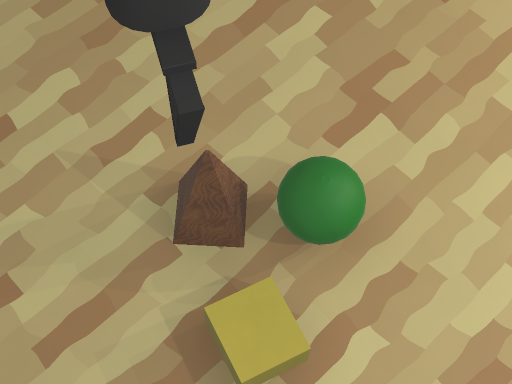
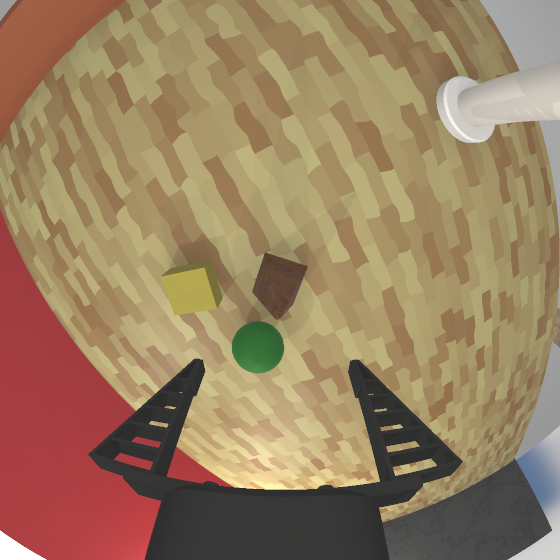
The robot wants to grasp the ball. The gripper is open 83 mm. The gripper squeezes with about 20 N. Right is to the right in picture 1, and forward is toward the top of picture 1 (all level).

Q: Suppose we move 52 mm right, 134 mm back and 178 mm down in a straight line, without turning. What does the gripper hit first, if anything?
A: The block
